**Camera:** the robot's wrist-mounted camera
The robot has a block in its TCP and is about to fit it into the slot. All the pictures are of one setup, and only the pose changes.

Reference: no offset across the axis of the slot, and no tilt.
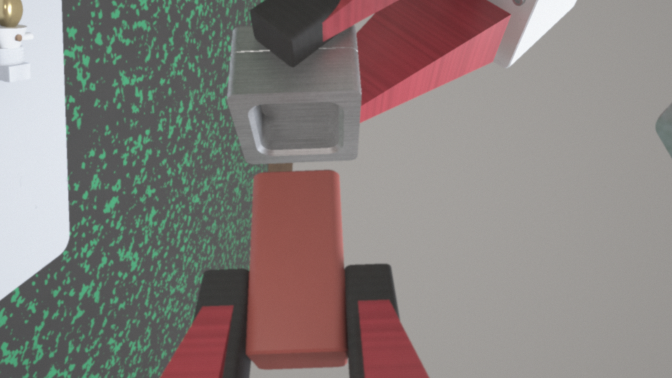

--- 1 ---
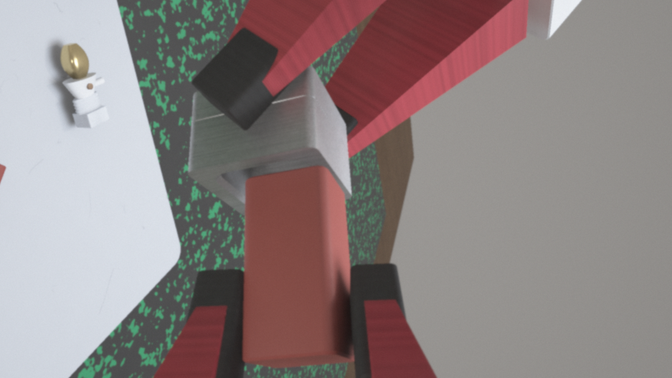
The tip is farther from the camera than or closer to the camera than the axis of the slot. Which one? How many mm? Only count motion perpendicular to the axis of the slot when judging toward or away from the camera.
4 mm closer
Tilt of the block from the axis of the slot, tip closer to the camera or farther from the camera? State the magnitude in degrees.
0.0°
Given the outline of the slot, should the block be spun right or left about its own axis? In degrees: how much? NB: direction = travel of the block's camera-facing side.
1.7° left
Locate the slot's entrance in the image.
(275, 186)
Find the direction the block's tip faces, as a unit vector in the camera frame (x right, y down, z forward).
[-0.05, -0.90, 0.43]

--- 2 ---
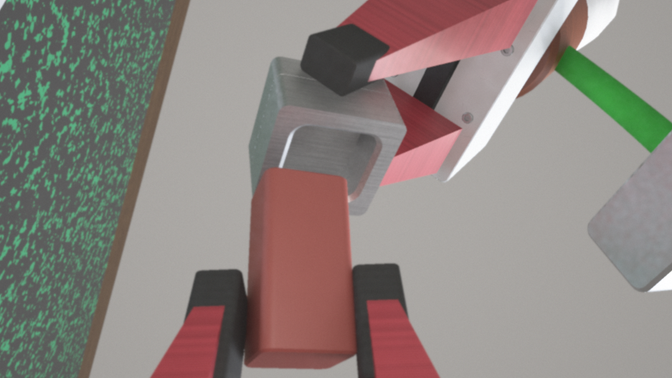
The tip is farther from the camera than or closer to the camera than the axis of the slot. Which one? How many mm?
1 mm farther
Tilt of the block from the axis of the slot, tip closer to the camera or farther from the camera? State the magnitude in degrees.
17.2° closer
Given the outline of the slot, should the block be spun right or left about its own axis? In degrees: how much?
0.6° right
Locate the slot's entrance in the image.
(327, 166)
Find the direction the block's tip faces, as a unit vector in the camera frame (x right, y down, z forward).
[-0.03, -0.87, 0.49]

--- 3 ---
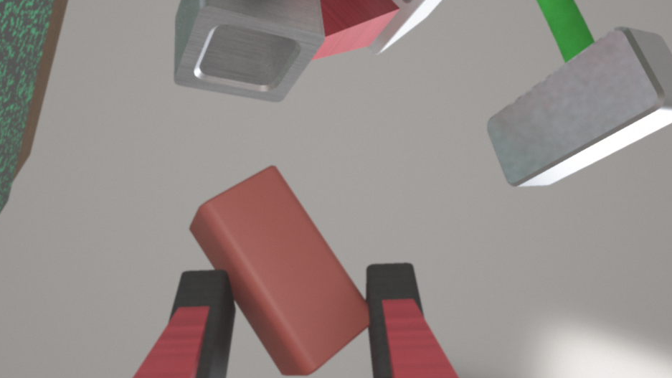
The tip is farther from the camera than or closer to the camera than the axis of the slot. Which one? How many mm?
2 mm closer
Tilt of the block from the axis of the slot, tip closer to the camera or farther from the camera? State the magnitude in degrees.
13.1° closer
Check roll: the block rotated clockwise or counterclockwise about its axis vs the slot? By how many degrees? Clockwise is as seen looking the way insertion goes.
7.8° counterclockwise
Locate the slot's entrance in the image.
(246, 61)
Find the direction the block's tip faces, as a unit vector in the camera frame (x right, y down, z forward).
[-0.56, -0.82, 0.10]

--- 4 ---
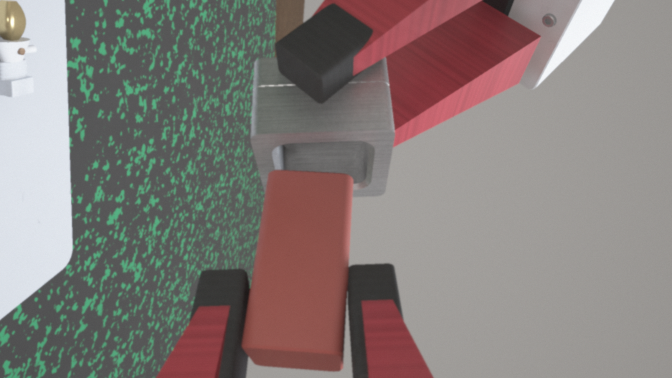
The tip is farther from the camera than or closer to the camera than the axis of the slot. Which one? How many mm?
3 mm farther
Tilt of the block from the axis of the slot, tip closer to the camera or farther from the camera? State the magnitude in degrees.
1.2° farther
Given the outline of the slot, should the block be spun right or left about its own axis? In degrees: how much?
0.0°
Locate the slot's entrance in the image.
(324, 168)
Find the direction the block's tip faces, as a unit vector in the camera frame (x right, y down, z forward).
[0.08, -0.86, 0.51]

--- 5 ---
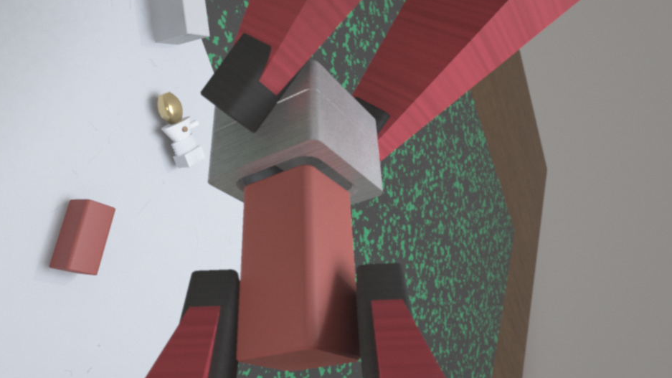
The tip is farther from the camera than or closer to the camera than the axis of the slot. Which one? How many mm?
0 mm
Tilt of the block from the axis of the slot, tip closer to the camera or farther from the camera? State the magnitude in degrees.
0.1° farther
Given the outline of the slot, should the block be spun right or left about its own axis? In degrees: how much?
0.0°
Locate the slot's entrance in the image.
(297, 187)
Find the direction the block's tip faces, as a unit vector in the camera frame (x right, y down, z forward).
[-0.04, -0.87, 0.50]

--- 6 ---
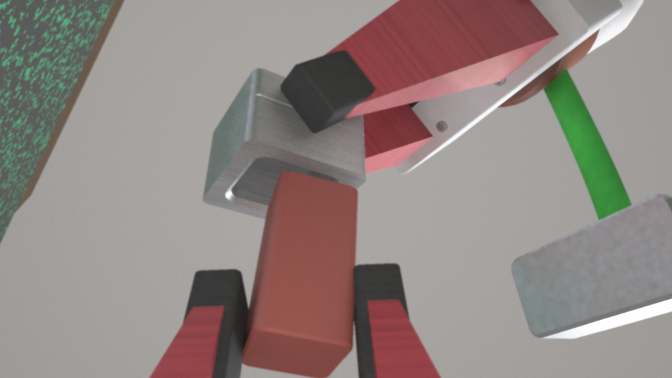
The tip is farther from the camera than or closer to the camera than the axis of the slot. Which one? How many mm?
1 mm farther
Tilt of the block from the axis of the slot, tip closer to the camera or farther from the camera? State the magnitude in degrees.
7.9° farther
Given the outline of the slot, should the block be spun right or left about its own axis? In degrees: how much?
14.3° right
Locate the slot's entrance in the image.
(281, 190)
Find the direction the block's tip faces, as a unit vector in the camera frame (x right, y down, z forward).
[0.07, -0.74, 0.66]

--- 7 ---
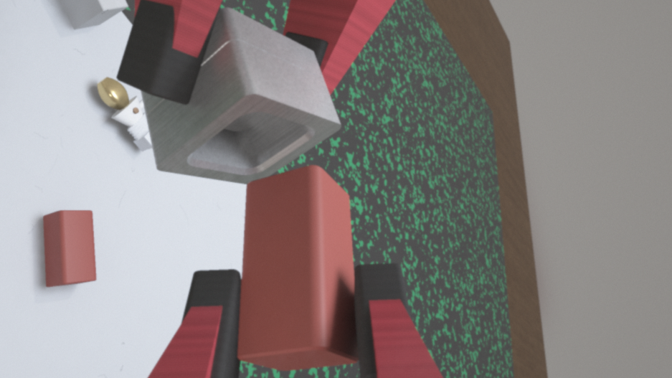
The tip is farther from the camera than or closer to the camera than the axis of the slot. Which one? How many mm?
12 mm farther
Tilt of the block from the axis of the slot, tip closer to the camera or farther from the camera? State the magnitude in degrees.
7.5° farther
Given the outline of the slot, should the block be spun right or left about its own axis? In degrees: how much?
14.0° left
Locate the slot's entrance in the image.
(252, 146)
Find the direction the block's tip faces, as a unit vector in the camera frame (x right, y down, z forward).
[-0.03, -0.87, 0.49]
